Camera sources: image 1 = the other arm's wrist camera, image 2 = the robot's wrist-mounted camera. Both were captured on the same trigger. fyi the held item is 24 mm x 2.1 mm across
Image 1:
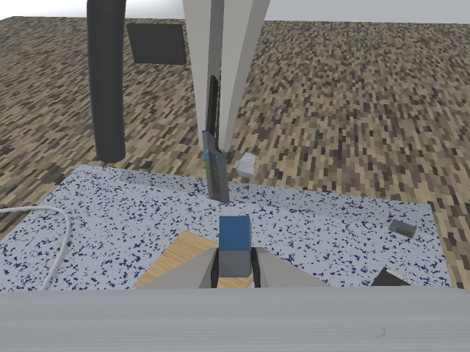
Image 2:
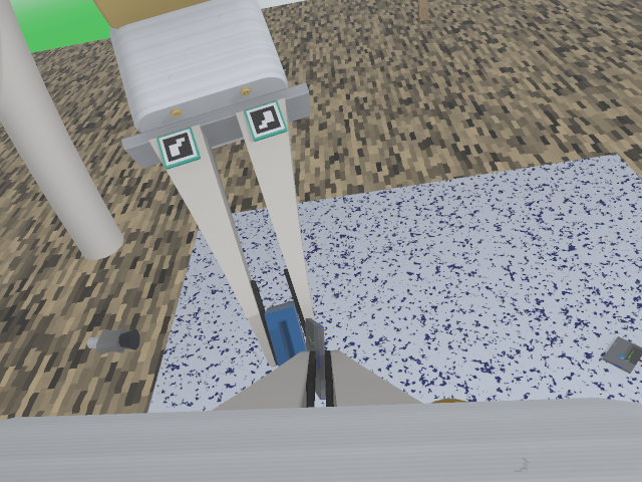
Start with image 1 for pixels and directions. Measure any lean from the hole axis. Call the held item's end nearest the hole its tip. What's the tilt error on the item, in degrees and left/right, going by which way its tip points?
7° right
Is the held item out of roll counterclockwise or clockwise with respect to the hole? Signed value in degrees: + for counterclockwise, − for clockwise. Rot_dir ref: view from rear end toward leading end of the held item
-14
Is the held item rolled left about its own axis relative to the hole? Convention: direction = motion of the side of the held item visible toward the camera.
Yes
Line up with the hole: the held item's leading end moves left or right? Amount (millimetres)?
Right, 8.0 mm
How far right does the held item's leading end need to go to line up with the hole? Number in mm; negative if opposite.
8.0
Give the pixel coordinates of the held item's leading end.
(220, 201)
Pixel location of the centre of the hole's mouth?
(236, 220)
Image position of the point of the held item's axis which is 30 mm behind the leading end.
(213, 141)
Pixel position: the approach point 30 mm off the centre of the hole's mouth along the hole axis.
(237, 158)
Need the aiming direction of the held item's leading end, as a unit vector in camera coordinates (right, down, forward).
[0.12, 0.97, -0.23]
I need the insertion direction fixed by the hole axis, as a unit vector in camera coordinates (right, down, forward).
[0.00, 0.97, -0.23]
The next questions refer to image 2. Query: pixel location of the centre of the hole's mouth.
(289, 350)
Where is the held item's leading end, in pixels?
(308, 348)
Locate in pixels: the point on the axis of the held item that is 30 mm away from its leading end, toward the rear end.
(321, 362)
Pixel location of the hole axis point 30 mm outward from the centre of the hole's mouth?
(288, 367)
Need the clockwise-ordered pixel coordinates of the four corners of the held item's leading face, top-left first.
(305, 318), (310, 317), (312, 378), (307, 379)
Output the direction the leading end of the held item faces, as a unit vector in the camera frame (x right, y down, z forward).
[-0.18, 0.06, 0.98]
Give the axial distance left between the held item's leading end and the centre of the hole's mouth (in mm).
9.1 mm
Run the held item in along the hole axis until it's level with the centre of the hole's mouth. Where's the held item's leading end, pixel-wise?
(308, 344)
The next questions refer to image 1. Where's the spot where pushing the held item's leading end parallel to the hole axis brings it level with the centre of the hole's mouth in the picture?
(219, 220)
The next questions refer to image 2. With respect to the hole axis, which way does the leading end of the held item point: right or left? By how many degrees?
Left, 7°
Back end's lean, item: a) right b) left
a
